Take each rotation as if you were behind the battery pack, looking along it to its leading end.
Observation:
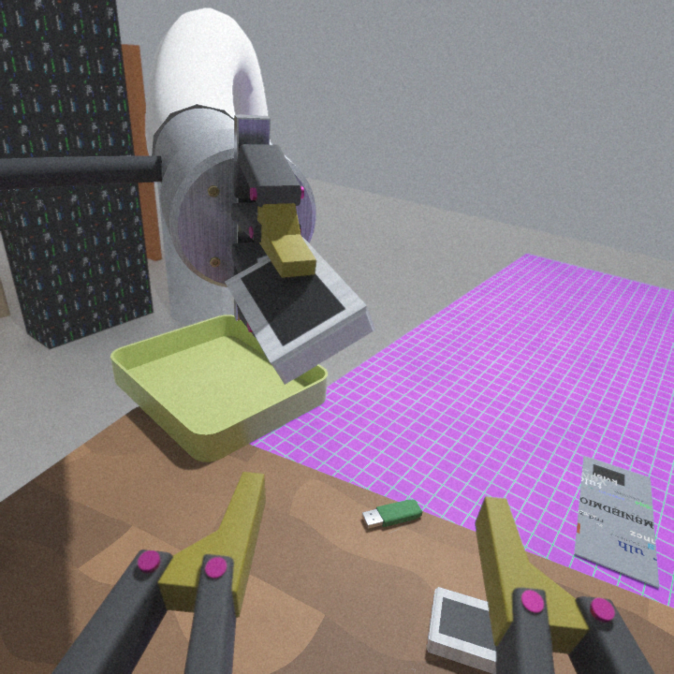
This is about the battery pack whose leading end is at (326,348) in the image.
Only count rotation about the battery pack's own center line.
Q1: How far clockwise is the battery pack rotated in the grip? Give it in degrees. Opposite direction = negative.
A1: 27
